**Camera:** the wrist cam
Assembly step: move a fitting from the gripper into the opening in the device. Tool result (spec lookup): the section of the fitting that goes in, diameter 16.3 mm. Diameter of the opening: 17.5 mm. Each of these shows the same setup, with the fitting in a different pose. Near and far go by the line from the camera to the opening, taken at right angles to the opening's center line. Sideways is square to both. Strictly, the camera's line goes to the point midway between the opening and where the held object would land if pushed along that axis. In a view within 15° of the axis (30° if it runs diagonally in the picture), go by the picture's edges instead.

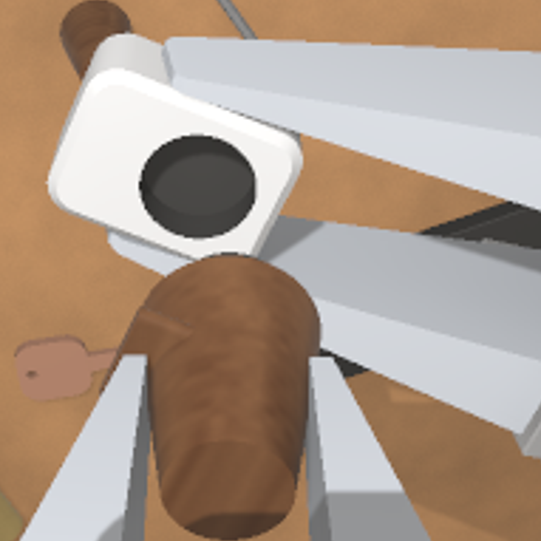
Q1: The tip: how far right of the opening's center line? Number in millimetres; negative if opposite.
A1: 4.9

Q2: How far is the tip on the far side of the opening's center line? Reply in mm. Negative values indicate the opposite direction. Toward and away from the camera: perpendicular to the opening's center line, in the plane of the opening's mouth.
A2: 2.0

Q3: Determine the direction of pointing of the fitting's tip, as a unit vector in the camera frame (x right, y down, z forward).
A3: [-0.02, -0.38, 0.93]

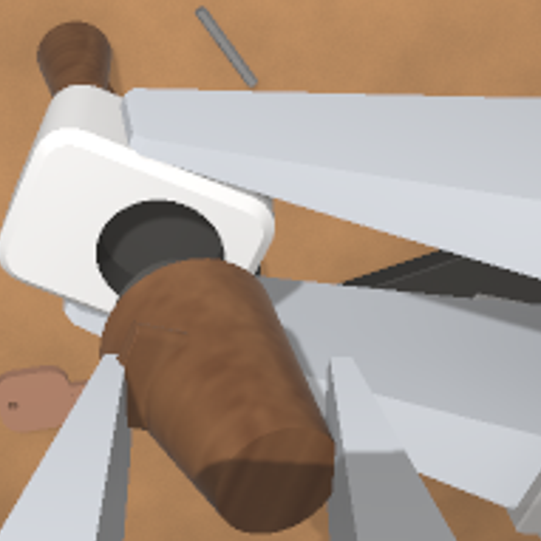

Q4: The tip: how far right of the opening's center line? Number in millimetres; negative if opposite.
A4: 2.0

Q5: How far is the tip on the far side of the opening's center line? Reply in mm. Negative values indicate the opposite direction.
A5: 2.1

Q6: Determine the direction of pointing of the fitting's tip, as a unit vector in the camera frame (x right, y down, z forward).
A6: [-0.37, -0.33, 0.87]

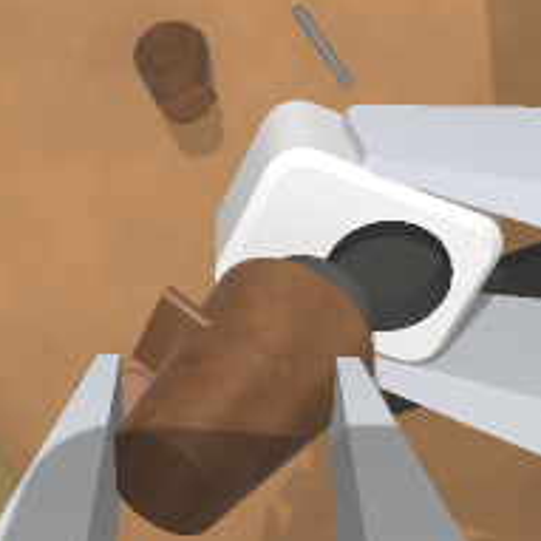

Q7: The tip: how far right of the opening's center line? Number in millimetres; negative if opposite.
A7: -9.4

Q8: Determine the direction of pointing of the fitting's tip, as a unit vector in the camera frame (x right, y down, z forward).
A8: [0.49, -0.38, 0.79]

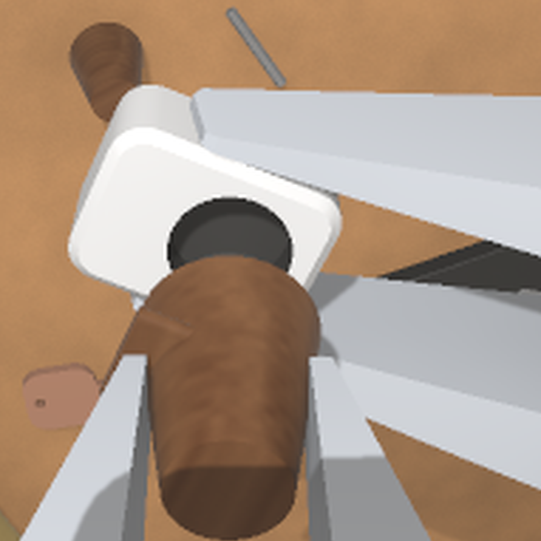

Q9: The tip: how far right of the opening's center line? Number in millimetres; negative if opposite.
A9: 0.0

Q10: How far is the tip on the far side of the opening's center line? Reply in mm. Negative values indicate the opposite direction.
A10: 0.0

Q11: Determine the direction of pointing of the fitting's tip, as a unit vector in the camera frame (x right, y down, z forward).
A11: [-0.02, -0.38, 0.93]

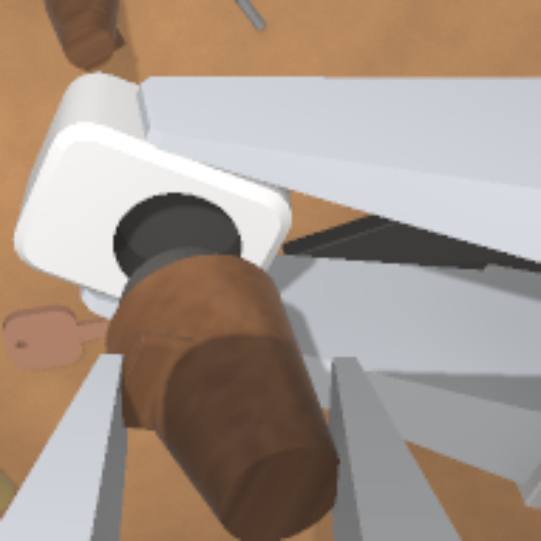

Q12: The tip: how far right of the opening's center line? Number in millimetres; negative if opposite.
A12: 0.5

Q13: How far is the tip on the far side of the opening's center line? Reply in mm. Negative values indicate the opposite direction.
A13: 0.1

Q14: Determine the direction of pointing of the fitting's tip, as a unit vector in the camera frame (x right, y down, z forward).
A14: [-0.35, -0.44, 0.83]

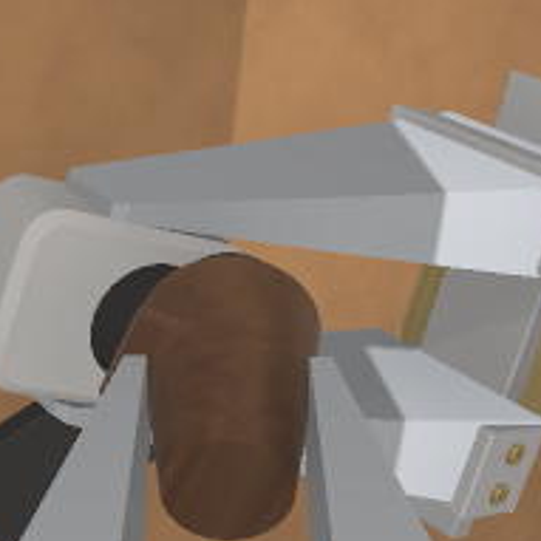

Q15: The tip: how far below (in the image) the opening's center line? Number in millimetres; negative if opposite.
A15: -8.9

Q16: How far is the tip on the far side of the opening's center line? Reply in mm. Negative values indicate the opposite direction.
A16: 3.3

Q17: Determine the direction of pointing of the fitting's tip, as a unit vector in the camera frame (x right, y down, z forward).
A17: [-0.02, -0.38, 0.93]

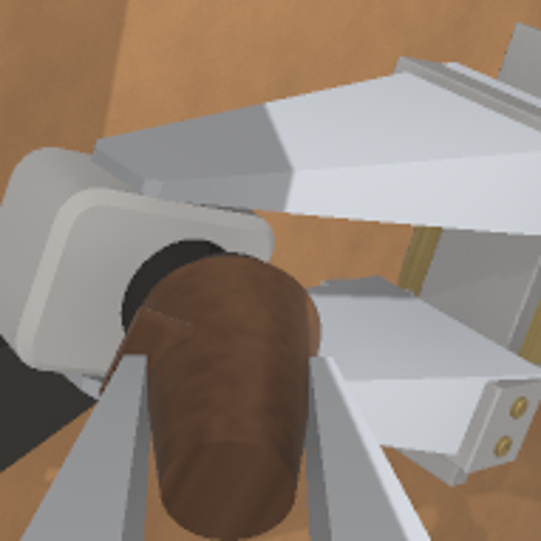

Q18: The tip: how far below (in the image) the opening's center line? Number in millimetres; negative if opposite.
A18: -3.9

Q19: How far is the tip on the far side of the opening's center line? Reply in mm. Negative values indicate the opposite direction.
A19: 3.0

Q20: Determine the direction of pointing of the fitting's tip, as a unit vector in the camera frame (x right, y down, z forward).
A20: [-0.02, -0.38, 0.93]

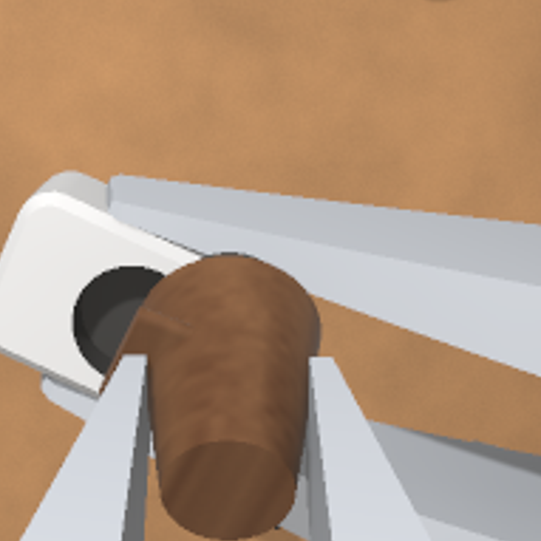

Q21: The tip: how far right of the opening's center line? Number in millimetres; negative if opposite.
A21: 11.0

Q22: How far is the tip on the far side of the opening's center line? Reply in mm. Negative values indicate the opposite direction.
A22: -10.2

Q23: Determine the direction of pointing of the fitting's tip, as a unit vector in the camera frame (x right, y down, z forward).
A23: [-0.02, -0.38, 0.93]
